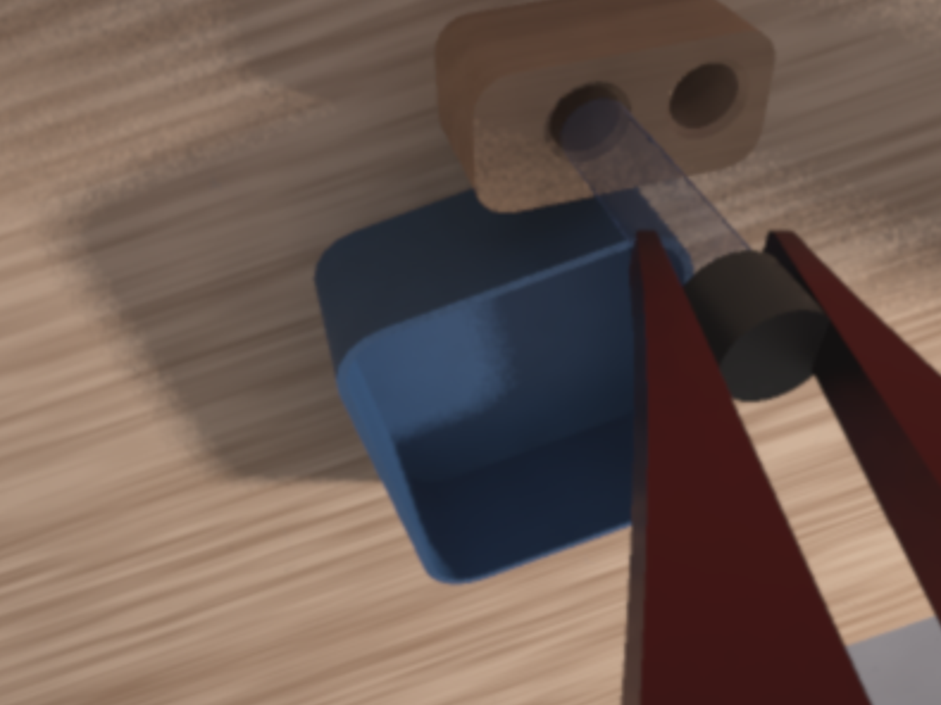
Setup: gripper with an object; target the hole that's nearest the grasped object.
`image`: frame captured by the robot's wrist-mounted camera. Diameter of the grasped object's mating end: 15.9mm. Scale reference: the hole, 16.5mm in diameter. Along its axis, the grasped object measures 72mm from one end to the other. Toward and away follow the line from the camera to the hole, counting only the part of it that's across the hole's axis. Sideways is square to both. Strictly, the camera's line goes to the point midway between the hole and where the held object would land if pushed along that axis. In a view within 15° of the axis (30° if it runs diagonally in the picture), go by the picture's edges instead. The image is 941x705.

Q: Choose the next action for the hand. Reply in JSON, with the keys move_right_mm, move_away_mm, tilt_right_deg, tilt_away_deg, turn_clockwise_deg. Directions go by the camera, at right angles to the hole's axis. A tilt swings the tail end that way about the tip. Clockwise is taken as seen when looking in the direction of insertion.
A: {"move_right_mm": -0.1, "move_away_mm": 0.1, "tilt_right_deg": 0, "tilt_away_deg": 0, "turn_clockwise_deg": 0}
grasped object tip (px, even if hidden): (593, 129)
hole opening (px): (587, 123)
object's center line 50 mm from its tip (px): (707, 270)
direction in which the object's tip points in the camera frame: [-0.21, -0.57, 0.80]
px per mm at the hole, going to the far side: 3.6
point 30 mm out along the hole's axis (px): (647, 197)
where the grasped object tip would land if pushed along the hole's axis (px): (588, 122)
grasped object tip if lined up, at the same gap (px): (593, 130)
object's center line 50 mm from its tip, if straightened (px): (707, 270)
